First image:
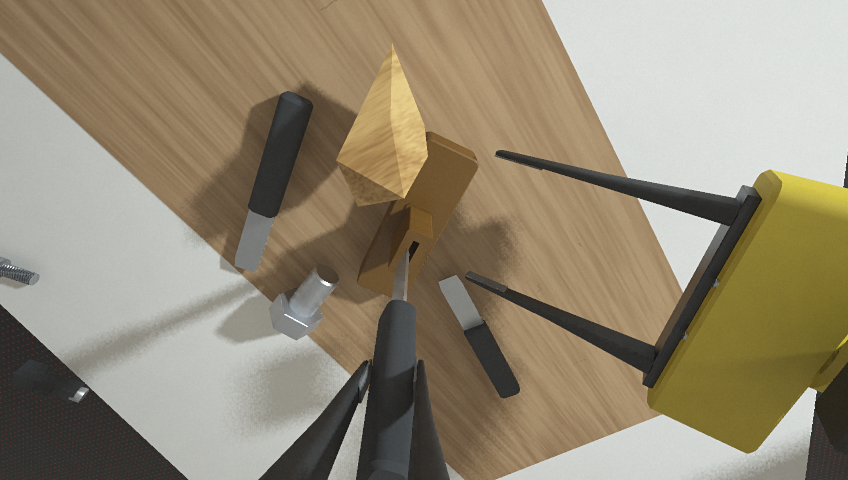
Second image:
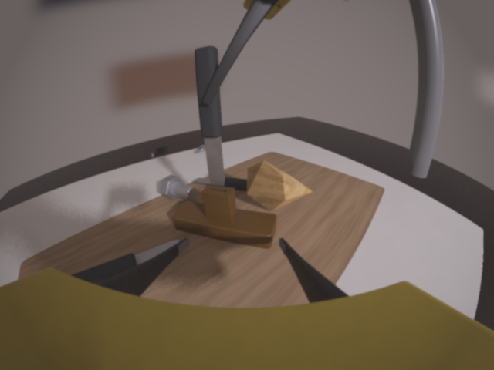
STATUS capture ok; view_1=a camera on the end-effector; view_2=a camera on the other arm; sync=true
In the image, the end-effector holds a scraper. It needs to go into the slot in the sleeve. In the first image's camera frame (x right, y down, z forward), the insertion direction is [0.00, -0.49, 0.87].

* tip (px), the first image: (402, 257)
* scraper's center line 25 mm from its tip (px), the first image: (400, 281)
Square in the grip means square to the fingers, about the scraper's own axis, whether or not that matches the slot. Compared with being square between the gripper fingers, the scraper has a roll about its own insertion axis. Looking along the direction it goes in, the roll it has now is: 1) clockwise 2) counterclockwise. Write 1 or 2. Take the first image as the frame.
1
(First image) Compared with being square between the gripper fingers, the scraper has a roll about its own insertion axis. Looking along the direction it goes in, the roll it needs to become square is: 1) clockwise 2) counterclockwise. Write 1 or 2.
2
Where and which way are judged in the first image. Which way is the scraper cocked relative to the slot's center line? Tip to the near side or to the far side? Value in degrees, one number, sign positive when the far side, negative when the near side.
0
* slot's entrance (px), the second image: (217, 189)
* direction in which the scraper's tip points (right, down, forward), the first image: [0.00, -0.48, 0.88]
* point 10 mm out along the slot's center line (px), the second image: (216, 181)
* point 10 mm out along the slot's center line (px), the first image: (409, 263)
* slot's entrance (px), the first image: (409, 254)
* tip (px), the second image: (217, 185)
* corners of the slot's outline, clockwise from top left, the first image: (413, 240), (419, 243), (406, 268), (399, 266)
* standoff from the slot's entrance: 3.5 mm
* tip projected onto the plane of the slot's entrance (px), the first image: (402, 254)
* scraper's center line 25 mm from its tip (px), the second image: (214, 163)
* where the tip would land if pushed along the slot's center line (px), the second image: (217, 188)
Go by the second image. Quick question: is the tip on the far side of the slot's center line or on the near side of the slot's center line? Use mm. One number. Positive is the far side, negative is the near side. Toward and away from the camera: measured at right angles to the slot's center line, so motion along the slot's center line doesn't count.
4.2
